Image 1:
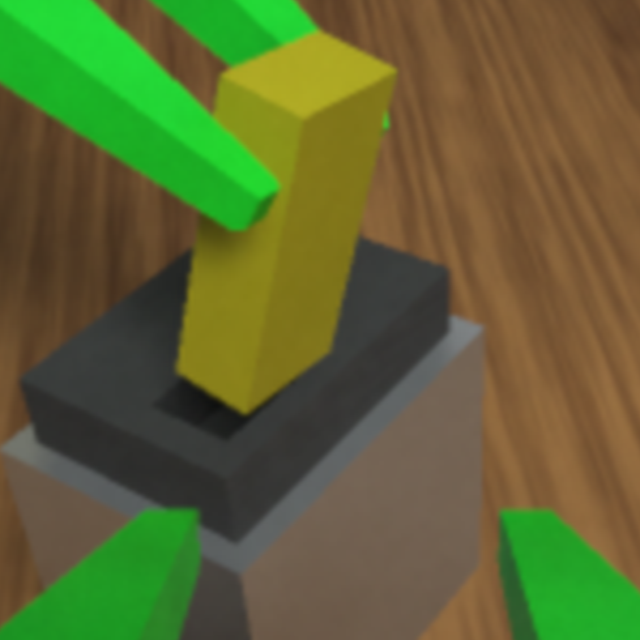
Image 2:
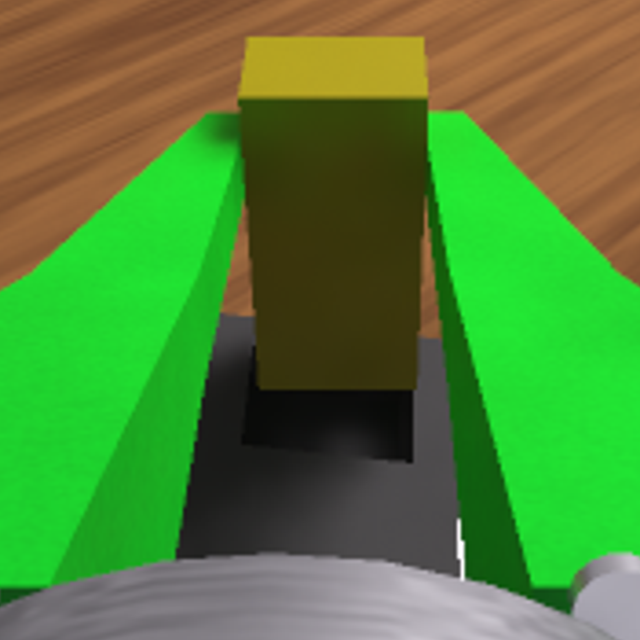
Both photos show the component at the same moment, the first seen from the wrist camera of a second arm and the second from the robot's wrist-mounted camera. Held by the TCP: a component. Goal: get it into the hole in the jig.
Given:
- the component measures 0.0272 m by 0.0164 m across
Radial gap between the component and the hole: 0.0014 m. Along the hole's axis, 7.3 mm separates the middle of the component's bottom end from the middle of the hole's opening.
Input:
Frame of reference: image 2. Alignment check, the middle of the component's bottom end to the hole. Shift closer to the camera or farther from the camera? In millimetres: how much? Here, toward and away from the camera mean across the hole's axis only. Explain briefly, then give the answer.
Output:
Image 2: tip at x=338, y=353, hole at x=330, y=402
Image 1: tip at x=255, y=361, hole at x=237, y=380
Let g be the gap along the axis, d the offset away from image 2's camera, and s the offset to the right in image 2
s ≈ -0.9 mm
In image 2 it looks 8.4 mm out along the axis: 0.5 g + 0.87 d = 8.4
In image 1 it looks 3.0 mm out along the axis: 0.77 g - 0.52 d - 0.37 s = 3.0
Solving: g = 7.2 mm, d = 5.5 mm
Final answer: closer, 5.5 mm
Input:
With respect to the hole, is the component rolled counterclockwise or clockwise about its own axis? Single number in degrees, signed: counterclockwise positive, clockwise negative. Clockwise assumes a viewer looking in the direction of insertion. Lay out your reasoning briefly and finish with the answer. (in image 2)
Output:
Across its tip, its midline runs from x=262, y=353 to x=415, y=353
Matched to the hole, that would run from x=262, y=352 to x=415, y=354
So it's rolled about 1° counterclockwise
Final answer: 1
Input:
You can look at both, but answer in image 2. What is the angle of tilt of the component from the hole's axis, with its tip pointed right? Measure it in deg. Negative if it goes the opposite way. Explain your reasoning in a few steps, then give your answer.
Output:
Tip at x=338, y=353
50 mm back along its center line: x=335, y=124
If it were straight, that would be at x=387, y=172
The difference has a component of 64.5 px left
At about 6.64 px/mm, that's 64.5 / 6.64 = 9.7 mm
Its top leans asin(9.7 / 50) = 11° that way, so its tip points right
Final answer: 11
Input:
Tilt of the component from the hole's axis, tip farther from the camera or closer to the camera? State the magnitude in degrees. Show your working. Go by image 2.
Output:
Tip at x=338, y=353
50 mm back along its center line: x=335, y=124
If it were straight, that would be at x=387, y=172
The difference has a component of 39.3 px farther from the camera
At about 4.96 px/mm, that's 39.3 / 4.96 = 7.9 mm
Its top leans asin(7.9 / 50) = 9° that way, so its tip points closer to the camera
Final answer: closer, 9°
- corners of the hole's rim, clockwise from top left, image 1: x=149, y=405, x=246, y=324, x=321, y=355, x=226, y=441
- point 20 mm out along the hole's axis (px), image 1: x=225, y=298
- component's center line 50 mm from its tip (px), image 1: x=300, y=130
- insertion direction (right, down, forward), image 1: [0.04, 0.73, 0.68]
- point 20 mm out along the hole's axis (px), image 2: x=347, y=342
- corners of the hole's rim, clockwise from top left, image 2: x=252, y=345, x=413, y=364, x=413, y=463, x=240, y=444
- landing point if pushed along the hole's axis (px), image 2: x=333, y=374
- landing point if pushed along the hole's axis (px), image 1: x=259, y=390
